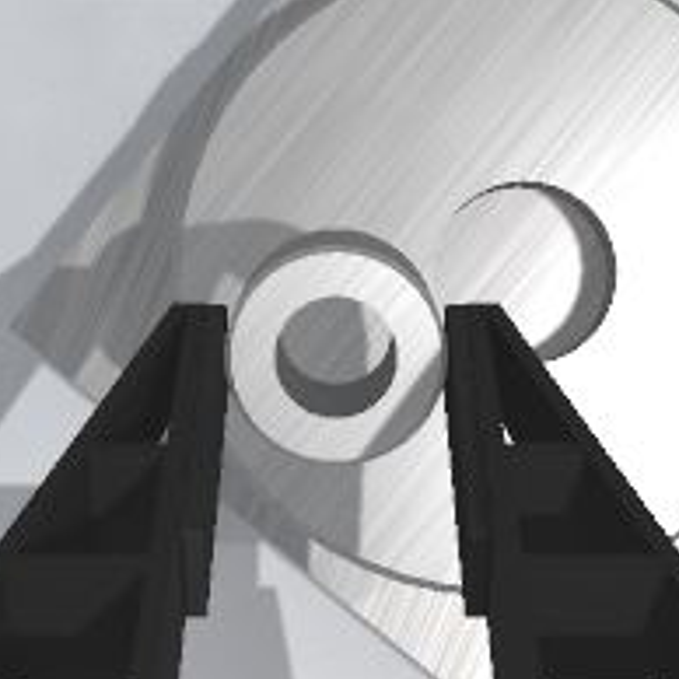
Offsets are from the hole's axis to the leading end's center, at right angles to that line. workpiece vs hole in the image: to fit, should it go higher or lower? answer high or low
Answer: high
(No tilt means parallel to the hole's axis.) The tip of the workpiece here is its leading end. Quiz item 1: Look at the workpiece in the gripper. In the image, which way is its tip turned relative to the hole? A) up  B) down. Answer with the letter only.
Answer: A
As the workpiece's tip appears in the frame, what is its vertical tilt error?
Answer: Tip tilted up
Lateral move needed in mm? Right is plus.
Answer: 23.8 mm
